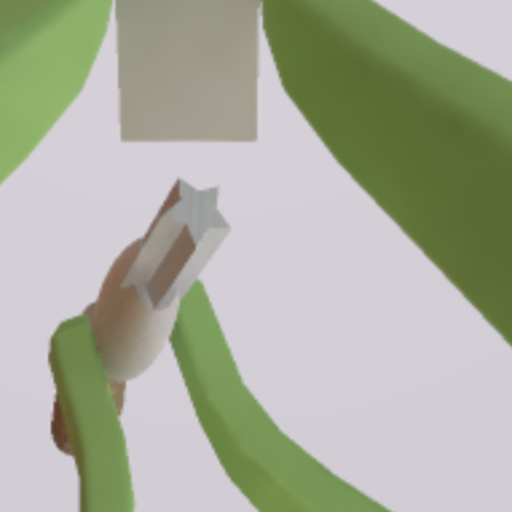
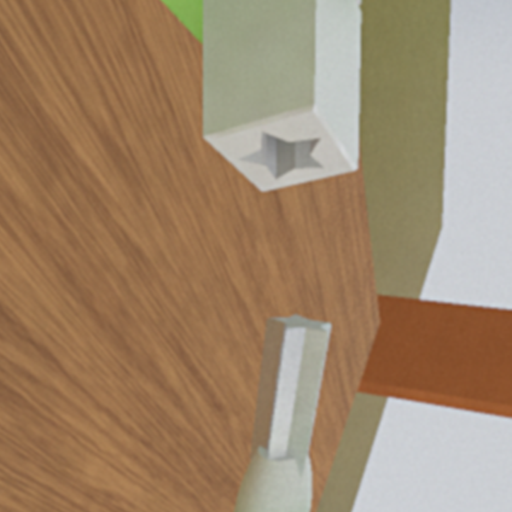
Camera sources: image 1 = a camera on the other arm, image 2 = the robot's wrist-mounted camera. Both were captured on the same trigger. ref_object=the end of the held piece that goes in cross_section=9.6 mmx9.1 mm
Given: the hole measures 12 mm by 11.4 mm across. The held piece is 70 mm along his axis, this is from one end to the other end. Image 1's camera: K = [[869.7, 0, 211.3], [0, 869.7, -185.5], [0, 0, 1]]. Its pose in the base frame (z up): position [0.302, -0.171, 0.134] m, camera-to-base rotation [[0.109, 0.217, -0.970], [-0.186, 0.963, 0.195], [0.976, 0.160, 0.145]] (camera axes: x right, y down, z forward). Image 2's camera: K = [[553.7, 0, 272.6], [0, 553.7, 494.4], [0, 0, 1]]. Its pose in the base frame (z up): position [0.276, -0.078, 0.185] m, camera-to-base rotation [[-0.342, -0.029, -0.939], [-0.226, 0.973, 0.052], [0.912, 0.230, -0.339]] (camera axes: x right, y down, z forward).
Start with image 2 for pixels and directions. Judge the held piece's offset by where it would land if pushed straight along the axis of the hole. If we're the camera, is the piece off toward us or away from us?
away from us
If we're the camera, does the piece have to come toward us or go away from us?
toward us
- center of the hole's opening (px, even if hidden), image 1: (190, 100)
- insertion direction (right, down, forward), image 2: [0.01, -1.00, -0.07]
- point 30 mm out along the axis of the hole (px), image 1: (192, 295)
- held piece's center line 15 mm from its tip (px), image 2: (286, 420)
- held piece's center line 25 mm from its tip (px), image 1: (148, 287)
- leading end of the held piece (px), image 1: (198, 209)
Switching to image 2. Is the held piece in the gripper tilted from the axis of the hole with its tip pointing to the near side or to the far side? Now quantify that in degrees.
near side, 26.3°
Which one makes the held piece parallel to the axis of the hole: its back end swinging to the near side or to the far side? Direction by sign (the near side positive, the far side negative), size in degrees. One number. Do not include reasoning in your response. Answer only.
+26.3
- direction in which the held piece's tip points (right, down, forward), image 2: [0.13, -0.85, -0.51]
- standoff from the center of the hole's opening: 20.5 mm
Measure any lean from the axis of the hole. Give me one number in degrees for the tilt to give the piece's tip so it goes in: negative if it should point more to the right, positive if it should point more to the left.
+7.9°
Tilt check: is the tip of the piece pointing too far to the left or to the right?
right
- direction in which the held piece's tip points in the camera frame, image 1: [0.31, -0.74, -0.60]
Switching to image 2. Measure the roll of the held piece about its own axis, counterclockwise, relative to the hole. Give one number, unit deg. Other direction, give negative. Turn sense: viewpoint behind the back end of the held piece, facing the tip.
-1.3
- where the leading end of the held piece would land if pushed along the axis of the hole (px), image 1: (197, 76)
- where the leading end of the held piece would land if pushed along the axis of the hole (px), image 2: (303, 171)
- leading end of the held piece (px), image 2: (301, 322)
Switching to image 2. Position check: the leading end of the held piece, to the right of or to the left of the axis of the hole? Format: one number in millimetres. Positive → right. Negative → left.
+2.7
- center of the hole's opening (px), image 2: (284, 156)
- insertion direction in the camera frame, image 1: [0.00, -0.95, -0.31]
